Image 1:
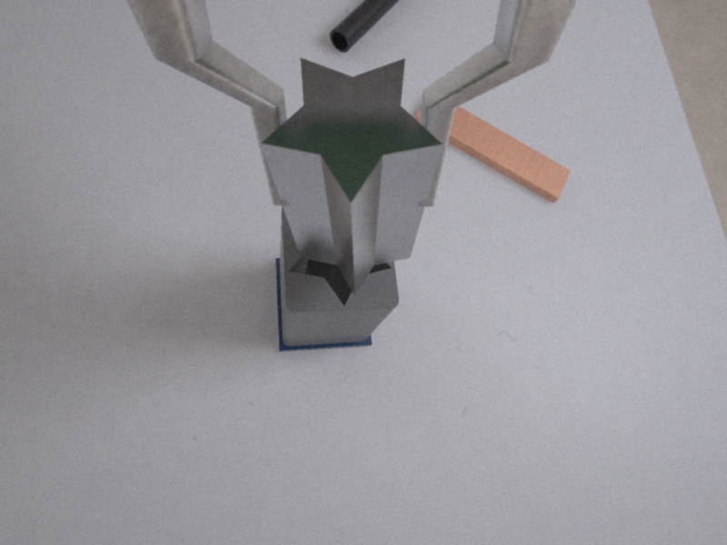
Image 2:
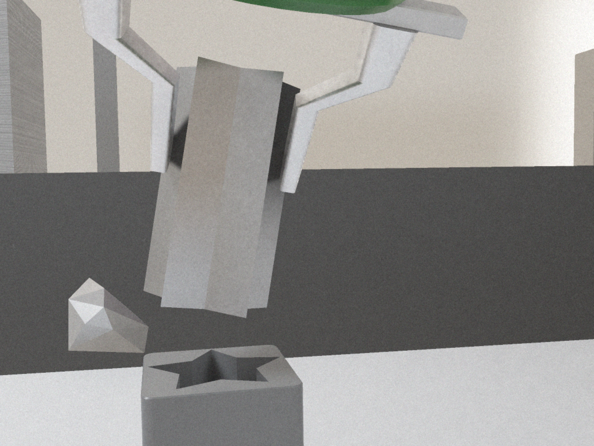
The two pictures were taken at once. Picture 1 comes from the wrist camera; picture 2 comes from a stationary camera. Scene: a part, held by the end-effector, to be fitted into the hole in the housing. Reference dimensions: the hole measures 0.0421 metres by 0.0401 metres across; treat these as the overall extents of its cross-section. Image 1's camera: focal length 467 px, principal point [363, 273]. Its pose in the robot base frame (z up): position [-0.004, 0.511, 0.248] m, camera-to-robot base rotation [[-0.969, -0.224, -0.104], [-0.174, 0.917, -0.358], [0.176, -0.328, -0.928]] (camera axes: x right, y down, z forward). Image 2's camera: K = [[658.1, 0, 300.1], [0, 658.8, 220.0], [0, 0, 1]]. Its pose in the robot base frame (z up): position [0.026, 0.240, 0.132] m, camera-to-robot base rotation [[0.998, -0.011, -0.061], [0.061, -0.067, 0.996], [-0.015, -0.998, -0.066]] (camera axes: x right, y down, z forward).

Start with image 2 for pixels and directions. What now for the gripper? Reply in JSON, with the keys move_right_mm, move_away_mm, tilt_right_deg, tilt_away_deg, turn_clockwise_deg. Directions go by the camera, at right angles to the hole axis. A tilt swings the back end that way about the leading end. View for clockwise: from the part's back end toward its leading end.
{"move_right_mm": 3.2, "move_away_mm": -2.8, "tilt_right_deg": -10, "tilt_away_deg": -1, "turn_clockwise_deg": -6}
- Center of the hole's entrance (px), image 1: [339, 253]
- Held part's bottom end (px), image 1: [355, 241]
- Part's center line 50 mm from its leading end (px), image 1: [353, 169]
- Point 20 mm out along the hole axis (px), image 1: [347, 233]
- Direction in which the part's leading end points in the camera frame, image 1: [0.00, 0.32, 0.95]
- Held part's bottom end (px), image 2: [205, 302]
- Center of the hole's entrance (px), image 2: [217, 367]
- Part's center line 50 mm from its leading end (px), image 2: [229, 142]
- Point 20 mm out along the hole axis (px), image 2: [215, 303]
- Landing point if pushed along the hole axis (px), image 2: [206, 365]
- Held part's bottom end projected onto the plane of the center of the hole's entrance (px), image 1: [347, 260]
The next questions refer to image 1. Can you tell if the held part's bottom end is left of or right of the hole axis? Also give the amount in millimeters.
Right, 4 mm
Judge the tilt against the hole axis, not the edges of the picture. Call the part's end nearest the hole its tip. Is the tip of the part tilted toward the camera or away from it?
away
